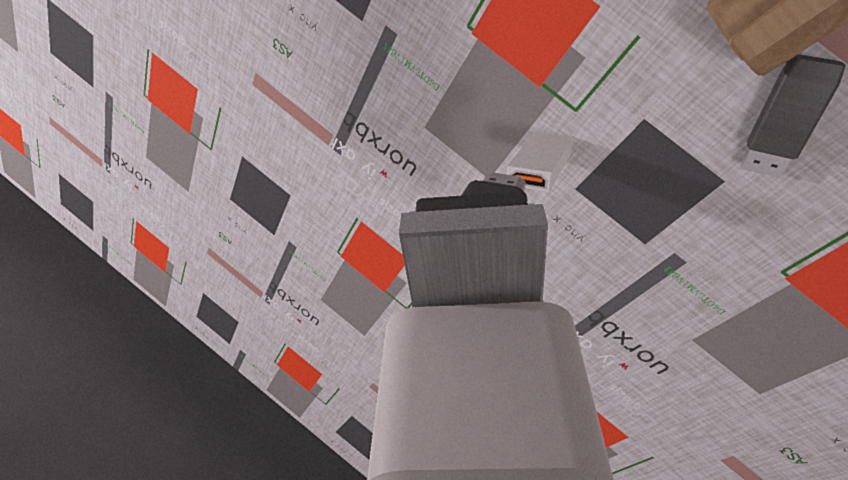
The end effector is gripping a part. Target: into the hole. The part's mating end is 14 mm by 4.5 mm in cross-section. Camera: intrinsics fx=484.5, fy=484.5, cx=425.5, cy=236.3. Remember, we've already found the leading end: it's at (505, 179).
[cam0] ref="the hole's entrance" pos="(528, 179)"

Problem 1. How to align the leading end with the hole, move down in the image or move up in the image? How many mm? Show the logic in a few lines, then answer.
Leading end at (505, 179), hole at (528, 179)
Gap along the axis ≈ 35.0 mm
Pushed straight in, it lands at (533, 143)
Its miss has a component of 36.5 px up in the image
Scale that way ≈ 2.3 px/mm
Offset = 36.5 / 2.3 = 15.9 mm
Final answer: 15.9 mm down
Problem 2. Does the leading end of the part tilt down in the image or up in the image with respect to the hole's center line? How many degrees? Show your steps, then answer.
Leading end at (505, 179)
10 mm back along its center line: (496, 196)
If it were straight, that would be at (496, 192)
The difference has a component of 4.1 px down in the image
At about 2.73 px/mm, that's 4.1 / 2.73 = 1.5 mm
Its back end leans asin(1.5 / 10) = 9° that way, so its leading end points up in the image
Final answer: 9 deg up
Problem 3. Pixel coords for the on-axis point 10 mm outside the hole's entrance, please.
(521, 189)
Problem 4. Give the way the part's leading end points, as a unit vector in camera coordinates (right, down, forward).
[0.42, -0.62, 0.66]
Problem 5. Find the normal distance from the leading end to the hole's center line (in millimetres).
15.8
